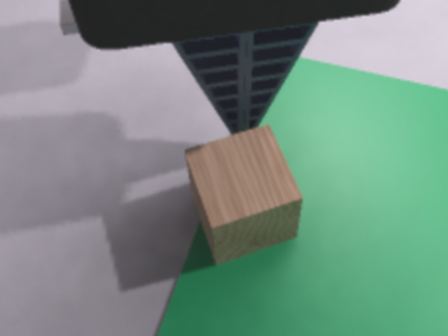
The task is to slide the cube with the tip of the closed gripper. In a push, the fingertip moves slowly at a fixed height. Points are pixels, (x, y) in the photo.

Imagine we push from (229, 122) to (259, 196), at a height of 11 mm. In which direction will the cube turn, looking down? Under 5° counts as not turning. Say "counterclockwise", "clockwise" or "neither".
clockwise
